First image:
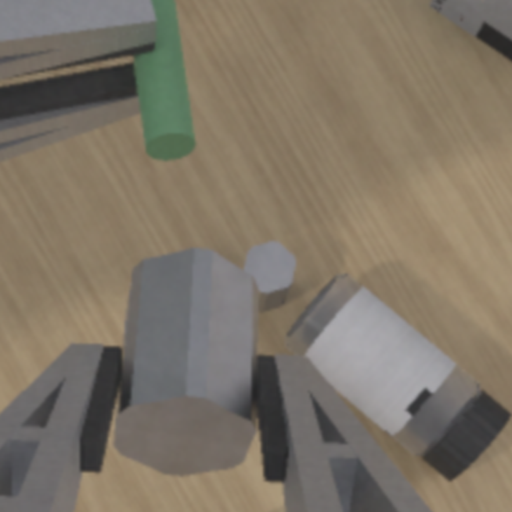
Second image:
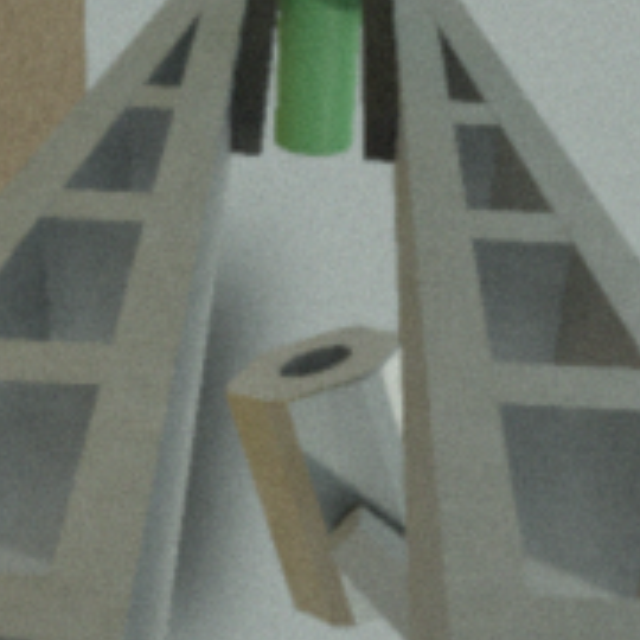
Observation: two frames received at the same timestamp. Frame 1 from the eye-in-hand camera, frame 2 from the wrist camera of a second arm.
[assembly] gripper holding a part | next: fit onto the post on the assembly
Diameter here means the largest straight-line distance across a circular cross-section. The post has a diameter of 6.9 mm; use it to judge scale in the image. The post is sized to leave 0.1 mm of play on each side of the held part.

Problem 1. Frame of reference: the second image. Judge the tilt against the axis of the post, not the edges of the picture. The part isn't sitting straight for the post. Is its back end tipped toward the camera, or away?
Toward
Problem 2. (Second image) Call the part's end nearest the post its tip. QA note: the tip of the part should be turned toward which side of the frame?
Right
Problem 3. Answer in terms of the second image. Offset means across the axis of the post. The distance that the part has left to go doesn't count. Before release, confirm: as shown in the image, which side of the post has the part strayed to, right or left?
Right
